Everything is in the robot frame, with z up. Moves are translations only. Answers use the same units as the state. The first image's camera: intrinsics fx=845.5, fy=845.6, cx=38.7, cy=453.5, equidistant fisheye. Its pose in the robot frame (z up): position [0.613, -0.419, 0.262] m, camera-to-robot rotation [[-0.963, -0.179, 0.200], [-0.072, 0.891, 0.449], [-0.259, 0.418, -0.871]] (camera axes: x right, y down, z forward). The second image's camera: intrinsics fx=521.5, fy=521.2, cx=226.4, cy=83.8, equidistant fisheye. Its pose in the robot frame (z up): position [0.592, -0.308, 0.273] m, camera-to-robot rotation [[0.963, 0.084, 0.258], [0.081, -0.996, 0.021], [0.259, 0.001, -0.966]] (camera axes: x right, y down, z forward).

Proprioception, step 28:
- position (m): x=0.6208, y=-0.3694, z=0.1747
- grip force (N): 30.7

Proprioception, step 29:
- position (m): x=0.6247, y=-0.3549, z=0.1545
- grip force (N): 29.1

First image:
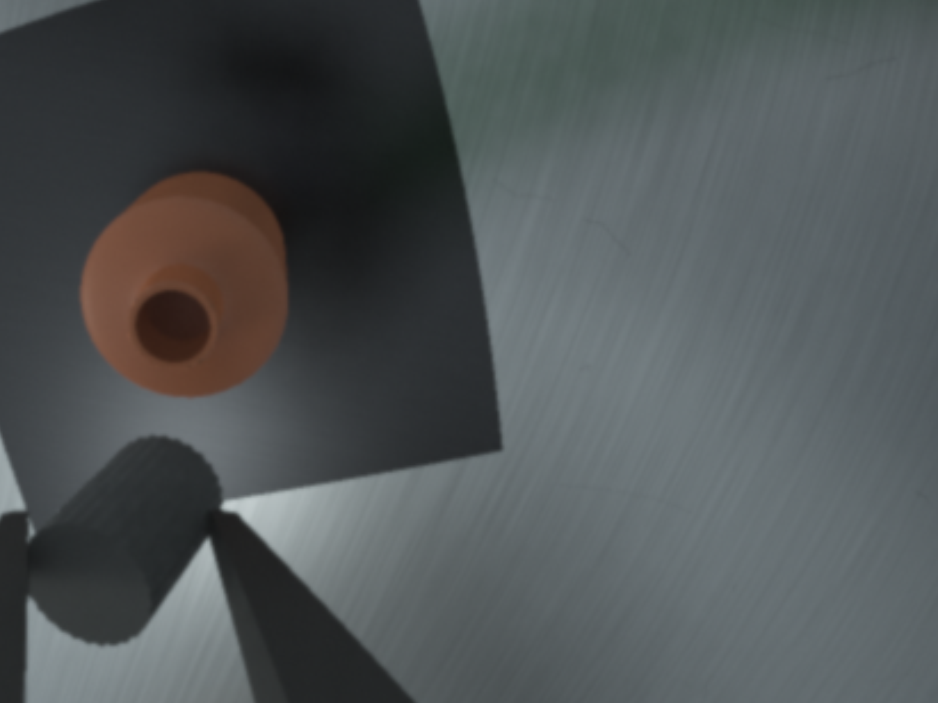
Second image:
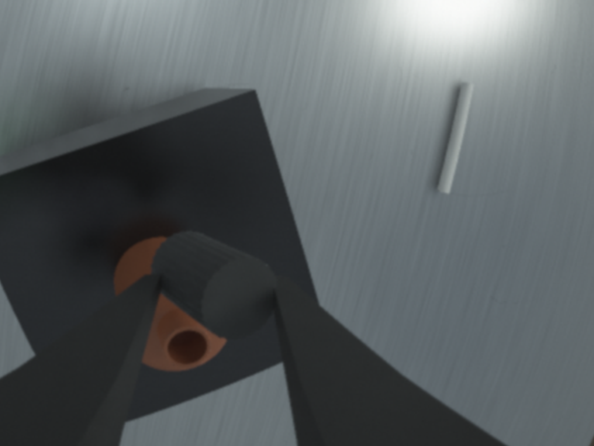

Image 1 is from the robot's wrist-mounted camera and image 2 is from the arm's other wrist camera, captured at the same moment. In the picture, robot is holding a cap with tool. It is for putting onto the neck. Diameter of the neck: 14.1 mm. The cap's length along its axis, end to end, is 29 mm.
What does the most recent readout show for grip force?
29.1 N
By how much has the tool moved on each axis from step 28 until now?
x=0.0039, y=0.0145, z=-0.0202
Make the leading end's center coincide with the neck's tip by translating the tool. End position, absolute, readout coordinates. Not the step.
x=0.6275, y=-0.3813, z=0.1518
